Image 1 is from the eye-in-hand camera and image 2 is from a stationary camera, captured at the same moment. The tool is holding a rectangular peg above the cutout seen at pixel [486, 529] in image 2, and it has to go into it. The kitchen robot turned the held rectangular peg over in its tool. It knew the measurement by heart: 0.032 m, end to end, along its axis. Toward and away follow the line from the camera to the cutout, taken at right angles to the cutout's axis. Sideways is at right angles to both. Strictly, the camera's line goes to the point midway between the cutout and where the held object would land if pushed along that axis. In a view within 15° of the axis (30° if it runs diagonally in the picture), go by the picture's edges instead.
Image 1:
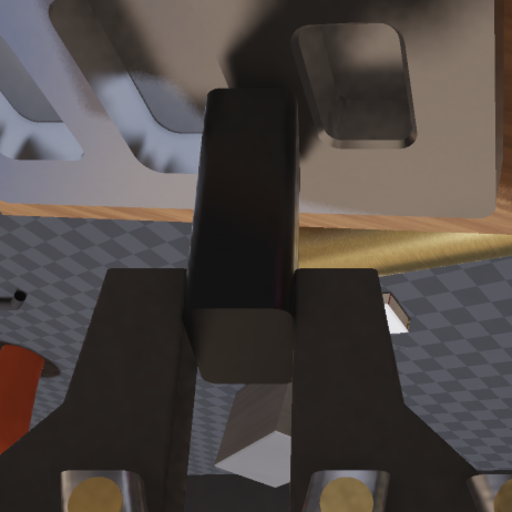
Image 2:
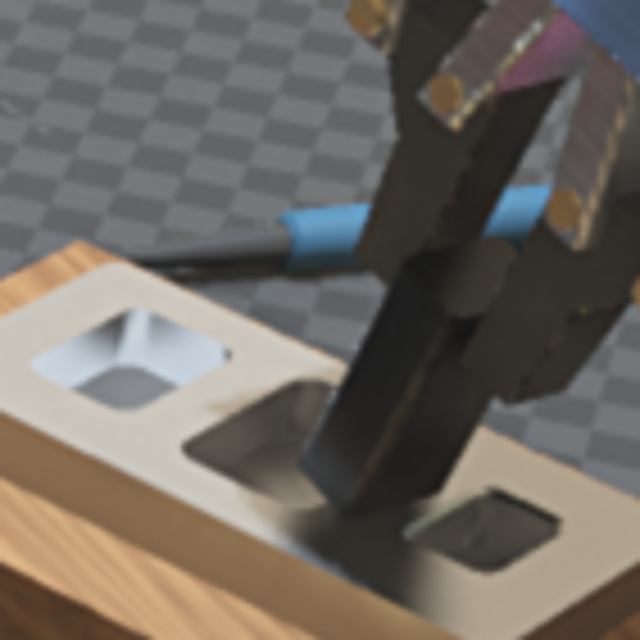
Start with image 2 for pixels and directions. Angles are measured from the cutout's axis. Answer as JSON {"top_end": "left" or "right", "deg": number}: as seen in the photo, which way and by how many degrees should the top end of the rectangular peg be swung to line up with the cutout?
{"top_end": "left", "deg": 12}
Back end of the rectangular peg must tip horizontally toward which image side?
Left
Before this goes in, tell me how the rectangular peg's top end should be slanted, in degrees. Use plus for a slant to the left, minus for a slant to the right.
+12°
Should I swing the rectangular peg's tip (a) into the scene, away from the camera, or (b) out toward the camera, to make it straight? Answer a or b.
b
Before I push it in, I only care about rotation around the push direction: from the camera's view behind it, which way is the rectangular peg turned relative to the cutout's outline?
Clockwise
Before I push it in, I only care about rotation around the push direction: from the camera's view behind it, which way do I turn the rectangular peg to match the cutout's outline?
Counterclockwise
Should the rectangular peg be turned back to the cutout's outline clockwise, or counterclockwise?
counterclockwise
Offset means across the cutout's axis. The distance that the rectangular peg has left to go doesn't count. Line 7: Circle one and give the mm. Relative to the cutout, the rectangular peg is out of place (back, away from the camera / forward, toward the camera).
Back, away from the camera, 1.8 mm
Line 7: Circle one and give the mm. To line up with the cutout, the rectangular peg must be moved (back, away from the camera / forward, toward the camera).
Forward, toward the camera, 1.8 mm
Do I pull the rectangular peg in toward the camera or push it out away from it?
Pull it in toward the camera, 1.8 mm.
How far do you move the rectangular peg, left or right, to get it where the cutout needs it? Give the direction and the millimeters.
14.8 mm right
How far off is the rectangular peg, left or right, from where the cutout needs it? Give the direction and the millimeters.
14.8 mm left
